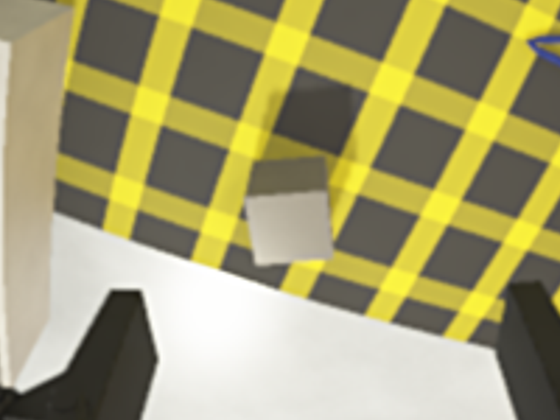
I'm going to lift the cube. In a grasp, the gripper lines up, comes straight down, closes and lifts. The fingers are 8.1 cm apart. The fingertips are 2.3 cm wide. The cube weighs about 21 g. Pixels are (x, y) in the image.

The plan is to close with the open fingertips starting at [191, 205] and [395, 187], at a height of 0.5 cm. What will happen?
It's held firmly, and lifts cleanly.
